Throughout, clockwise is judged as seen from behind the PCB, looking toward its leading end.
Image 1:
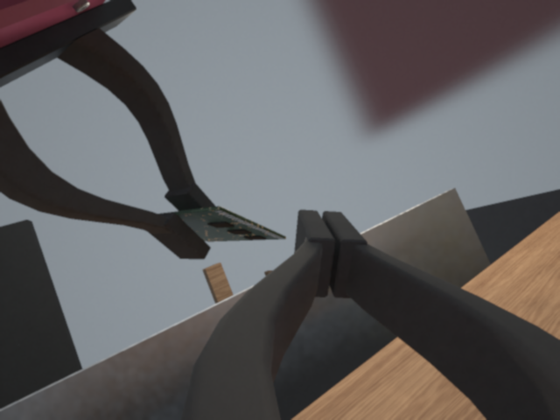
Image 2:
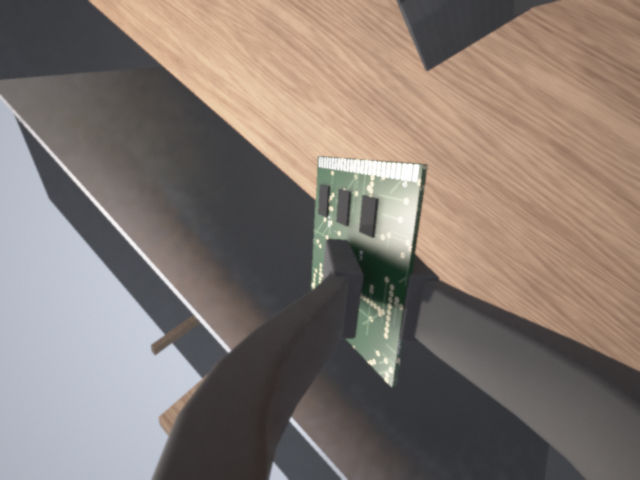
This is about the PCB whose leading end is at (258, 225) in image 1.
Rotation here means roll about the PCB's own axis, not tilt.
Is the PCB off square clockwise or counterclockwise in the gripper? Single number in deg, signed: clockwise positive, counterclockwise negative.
24
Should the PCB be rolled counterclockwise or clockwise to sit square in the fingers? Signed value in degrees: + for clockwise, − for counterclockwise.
-24
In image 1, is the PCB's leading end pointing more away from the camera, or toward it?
toward
